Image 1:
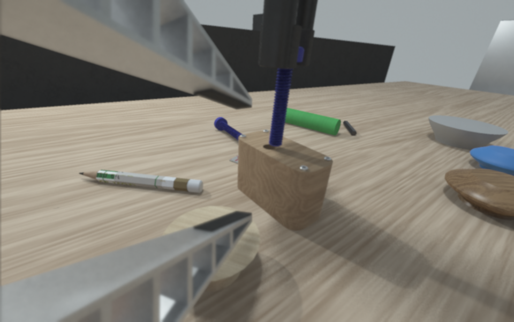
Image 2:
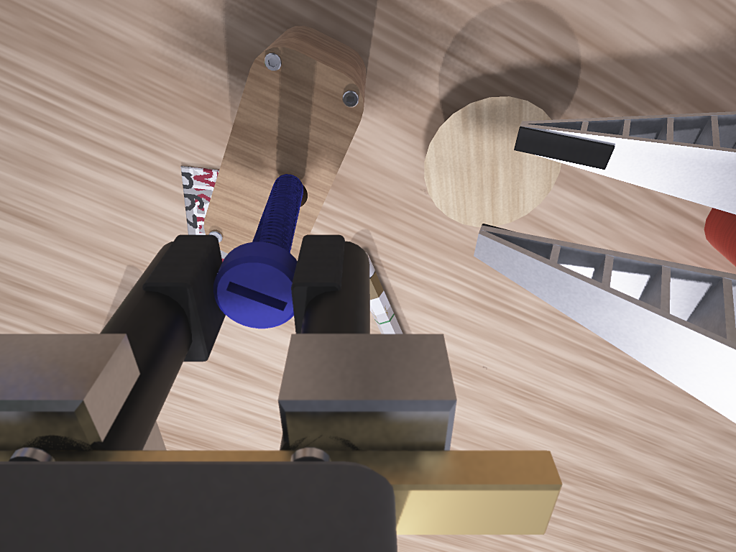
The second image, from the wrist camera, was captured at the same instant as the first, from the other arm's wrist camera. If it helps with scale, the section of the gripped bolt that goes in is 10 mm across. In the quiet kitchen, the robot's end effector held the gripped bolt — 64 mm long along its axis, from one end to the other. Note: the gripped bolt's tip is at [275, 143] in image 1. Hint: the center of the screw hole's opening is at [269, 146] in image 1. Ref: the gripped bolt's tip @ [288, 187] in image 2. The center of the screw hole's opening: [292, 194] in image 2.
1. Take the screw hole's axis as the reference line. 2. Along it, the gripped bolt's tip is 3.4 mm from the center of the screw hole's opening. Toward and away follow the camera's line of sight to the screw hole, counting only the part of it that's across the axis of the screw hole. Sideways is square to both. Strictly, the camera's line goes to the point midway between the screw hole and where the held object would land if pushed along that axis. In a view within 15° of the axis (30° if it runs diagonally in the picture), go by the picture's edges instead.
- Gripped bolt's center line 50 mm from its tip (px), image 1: [285, 70]
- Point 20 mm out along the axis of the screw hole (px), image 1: [272, 120]
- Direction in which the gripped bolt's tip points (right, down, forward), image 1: [-0.07, 0.86, 0.50]
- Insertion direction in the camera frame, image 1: [-0.05, 0.89, 0.45]
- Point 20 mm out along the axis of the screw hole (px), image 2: [282, 222]
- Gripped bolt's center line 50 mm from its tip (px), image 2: [266, 264]
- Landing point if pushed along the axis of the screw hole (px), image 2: [290, 183]
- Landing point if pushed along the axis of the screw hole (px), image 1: [274, 148]

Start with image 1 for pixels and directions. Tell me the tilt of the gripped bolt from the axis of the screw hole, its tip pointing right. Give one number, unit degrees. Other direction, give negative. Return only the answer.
-1

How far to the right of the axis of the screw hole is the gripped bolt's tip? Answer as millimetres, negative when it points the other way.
4

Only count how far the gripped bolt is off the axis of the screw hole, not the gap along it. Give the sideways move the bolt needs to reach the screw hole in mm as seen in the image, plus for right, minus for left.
-4 mm

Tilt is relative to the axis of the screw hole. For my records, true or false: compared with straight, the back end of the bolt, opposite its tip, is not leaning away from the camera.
True

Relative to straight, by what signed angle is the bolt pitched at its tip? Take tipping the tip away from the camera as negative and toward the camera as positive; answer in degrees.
-3°

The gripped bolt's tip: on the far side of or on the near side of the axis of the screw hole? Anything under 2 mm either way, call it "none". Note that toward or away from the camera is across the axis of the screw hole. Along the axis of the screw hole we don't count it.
none

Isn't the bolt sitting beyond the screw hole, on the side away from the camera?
No

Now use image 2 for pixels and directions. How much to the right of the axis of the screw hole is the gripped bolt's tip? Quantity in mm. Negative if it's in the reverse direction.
-2

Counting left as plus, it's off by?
2 mm

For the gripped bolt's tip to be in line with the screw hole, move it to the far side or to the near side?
Far side

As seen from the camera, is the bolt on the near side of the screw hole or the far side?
near

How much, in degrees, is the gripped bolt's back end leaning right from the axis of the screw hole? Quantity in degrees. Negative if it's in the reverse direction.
1
